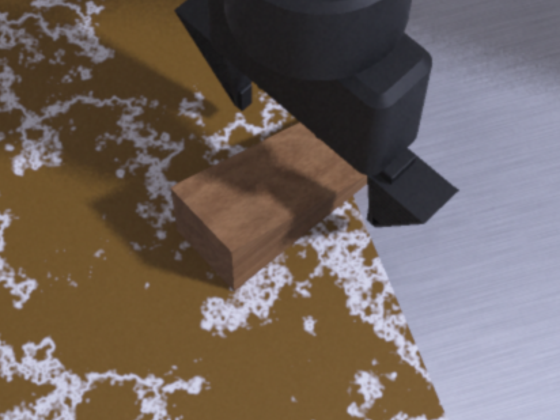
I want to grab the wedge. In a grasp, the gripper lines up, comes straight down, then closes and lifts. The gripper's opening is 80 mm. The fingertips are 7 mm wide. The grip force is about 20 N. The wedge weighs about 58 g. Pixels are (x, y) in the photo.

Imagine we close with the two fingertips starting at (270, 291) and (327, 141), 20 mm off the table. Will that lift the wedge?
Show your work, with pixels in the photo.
Way in: clear.
The fingers overlap it by 12 mm from their tips.
They meet a corner or a slope.
That's too steep for friction to hold.
Answer: No
